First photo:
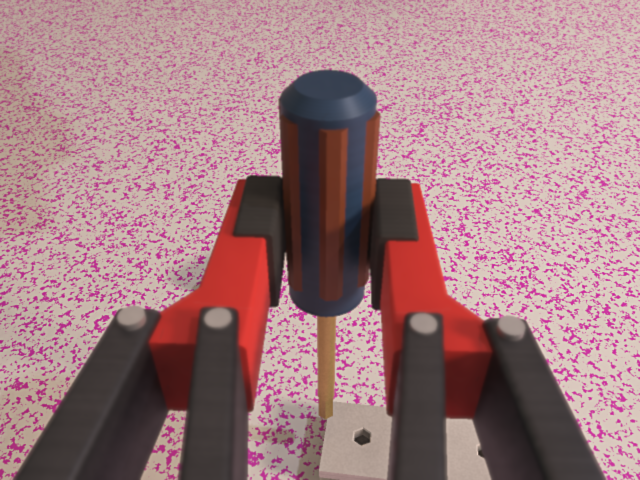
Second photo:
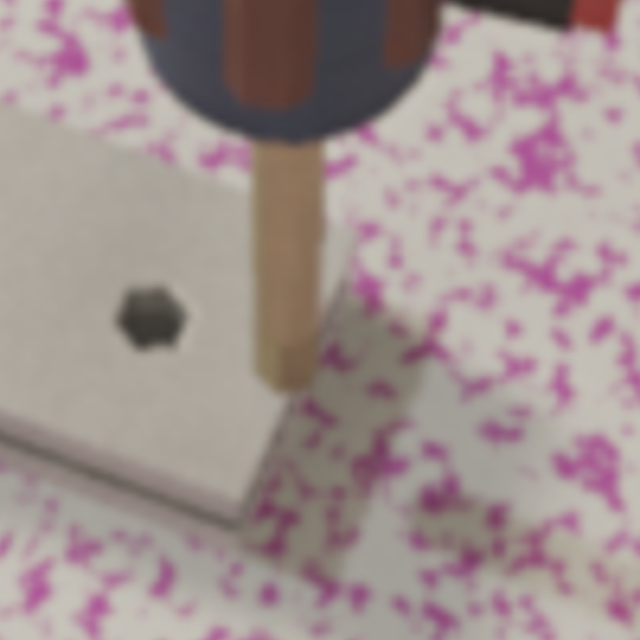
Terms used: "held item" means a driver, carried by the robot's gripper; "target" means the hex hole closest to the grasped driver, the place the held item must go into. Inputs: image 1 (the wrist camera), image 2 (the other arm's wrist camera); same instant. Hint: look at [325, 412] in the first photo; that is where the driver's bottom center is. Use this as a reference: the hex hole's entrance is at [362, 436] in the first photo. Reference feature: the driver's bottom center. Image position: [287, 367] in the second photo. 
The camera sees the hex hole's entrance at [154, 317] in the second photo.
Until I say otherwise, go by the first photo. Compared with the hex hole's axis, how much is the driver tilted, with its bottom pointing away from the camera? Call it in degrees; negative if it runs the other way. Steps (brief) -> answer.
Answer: Bottom at [325, 412]
50 mm back along its center line: [326, 305]
If it were straight, that would be at [320, 309]
The difference has a component of 3.9 px farther from the camera
At about 2.73 px/mm, that's 3.9 / 2.73 = 1.4 mm
Its back end leans asin(1.4 / 50) = 2° that way, so its bottom points closer to the camera
Answer: -2
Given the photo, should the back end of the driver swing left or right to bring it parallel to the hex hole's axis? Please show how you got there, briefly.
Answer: Bottom at [325, 412]
50 mm back along its center line: [326, 305]
If it were straight, that would be at [320, 309]
The difference has a component of 6.3 px right
At about 3.66 px/mm, that's 6.3 / 3.66 = 1.7 mm
Its back end leans asin(1.7 / 50) = 2° that way, so its bottom points left
Answer: Left
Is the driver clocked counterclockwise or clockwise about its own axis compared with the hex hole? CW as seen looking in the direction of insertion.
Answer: Counterclockwise
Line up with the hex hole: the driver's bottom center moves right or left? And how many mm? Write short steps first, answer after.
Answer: Bottom at [325, 412], hex hole at [362, 436]
Gap along the axis ≈ 6.7 mm
Pushed straight in, it lands at [326, 424]
Its miss has a component of 35.4 px left
Scale that way ≈ 3.02 px/mm
Offset = 35.4 / 3.02 = 11.7 mm
Answer: 11.7 mm right
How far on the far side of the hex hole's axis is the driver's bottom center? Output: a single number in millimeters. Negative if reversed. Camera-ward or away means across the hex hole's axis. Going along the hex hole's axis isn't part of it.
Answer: 4.8
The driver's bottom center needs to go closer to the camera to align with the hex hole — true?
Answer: Yes
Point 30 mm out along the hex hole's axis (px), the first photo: [363, 382]
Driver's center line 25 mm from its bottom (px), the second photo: [287, 222]
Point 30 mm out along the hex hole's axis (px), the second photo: [160, 134]
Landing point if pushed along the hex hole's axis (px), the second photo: [283, 404]
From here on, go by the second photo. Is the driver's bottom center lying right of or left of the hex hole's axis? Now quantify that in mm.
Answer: 10.6 mm right
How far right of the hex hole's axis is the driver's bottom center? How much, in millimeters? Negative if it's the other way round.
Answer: 10.6
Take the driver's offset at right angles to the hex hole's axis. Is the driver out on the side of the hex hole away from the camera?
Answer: No
